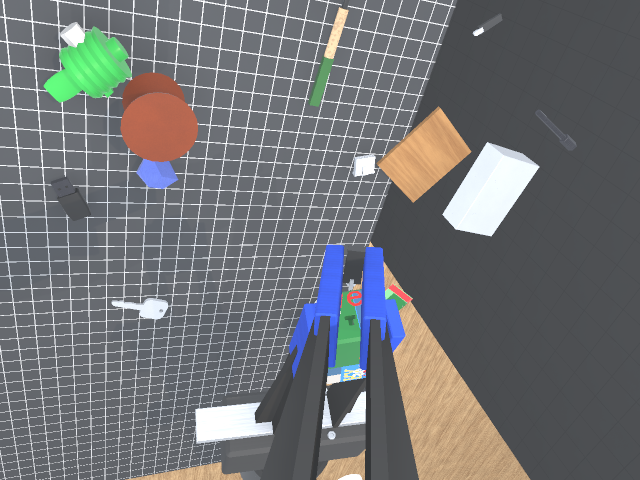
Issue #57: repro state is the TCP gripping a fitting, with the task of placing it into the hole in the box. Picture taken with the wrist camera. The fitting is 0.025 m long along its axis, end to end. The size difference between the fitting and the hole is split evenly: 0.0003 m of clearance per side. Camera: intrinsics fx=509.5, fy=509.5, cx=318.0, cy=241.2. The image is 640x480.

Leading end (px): [350, 287]
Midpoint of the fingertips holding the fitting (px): [353, 268]
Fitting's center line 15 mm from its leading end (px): [354, 265]
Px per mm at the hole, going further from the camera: 2.2
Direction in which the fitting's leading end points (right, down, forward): [-0.03, 0.57, 0.82]
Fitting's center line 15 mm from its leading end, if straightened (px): [352, 265]
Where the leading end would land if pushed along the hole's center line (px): [347, 320]
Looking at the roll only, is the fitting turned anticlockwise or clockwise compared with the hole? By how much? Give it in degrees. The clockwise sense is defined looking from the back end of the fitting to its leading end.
Unclear from this view: somewhere between 23° clockwise and 5° anticlockwise. I'd look again from closer, or from another side.
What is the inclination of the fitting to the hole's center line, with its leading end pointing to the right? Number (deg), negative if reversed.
-2
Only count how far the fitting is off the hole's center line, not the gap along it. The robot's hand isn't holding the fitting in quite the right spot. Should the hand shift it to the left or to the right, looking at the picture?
It should shift it to the right.
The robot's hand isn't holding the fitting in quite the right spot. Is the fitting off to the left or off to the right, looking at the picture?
It's off to the left.
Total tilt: 2°
